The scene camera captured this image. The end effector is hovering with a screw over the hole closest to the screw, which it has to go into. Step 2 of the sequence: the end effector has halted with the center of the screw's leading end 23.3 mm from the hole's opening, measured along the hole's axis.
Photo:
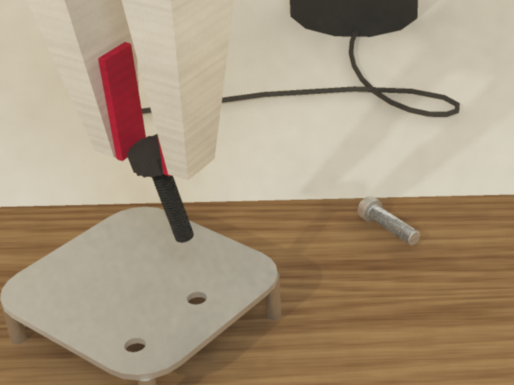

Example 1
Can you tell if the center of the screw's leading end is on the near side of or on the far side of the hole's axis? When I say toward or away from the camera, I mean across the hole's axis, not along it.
far side

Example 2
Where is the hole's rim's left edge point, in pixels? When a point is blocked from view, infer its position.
[186, 299]

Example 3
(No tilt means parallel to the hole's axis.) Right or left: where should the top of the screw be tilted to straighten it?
right

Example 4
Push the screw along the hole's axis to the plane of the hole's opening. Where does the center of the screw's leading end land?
[191, 296]

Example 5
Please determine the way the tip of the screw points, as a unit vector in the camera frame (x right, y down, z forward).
[0.16, 0.78, 0.61]

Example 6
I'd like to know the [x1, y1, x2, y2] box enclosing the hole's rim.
[186, 291, 206, 304]

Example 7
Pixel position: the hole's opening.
[196, 298]

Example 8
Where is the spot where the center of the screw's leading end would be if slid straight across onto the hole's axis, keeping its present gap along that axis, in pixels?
[189, 238]

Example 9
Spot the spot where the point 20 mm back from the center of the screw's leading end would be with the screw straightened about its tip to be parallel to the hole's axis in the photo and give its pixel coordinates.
[178, 181]

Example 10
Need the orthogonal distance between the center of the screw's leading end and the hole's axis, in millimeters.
1.8
